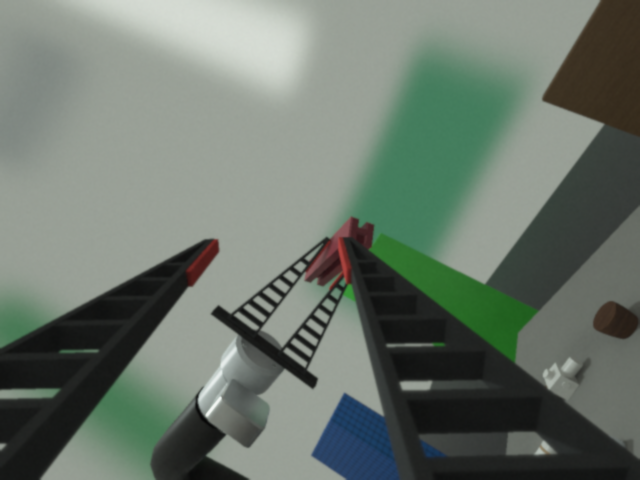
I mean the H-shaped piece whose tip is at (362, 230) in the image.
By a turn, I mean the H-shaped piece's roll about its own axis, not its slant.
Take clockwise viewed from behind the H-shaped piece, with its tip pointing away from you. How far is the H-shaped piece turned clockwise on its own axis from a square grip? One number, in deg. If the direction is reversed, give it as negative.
22.1
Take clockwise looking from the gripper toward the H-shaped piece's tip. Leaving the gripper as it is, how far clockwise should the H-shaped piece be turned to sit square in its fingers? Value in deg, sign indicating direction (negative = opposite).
-22.1
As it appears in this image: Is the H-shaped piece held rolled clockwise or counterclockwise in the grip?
counterclockwise
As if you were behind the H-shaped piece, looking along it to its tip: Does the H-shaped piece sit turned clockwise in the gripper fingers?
yes
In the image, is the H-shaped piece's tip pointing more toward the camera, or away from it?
toward
